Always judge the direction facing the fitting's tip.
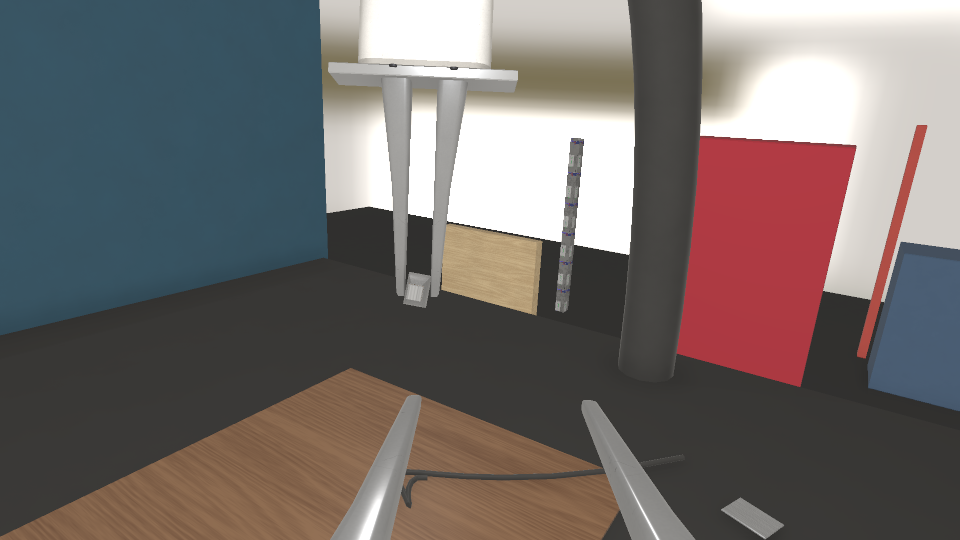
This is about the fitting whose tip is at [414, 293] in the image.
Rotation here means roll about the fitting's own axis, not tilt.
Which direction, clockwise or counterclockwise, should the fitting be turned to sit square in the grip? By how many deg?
counterclockwise, 8.7 deg
